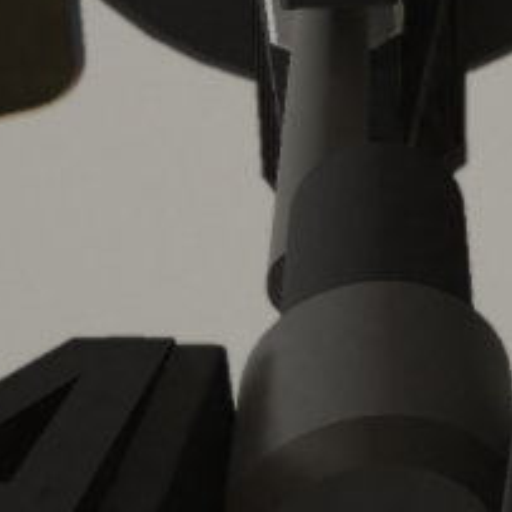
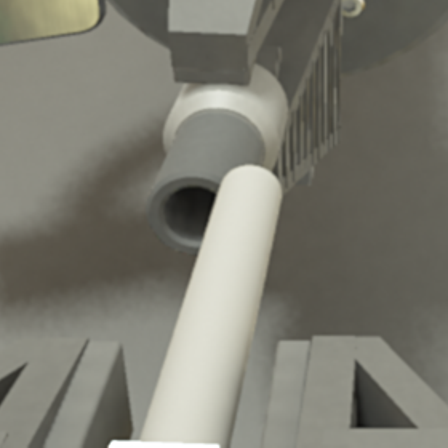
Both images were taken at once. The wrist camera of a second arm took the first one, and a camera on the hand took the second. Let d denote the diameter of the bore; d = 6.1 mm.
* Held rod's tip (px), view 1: [316, 284]
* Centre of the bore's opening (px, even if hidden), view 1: [378, 211]
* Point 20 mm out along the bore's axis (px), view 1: [378, 35]
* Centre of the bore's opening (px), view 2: [195, 216]
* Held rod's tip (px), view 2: [251, 192]
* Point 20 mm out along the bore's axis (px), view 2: [142, 364]
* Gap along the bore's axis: 1.5 mm
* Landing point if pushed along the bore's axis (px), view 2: [253, 183]
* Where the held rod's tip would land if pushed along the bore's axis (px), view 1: [315, 301]
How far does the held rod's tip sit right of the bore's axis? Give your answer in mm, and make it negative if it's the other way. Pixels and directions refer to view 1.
-3.2
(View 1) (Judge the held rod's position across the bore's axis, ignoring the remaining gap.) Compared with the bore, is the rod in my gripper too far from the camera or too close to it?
It's too far from the camera.
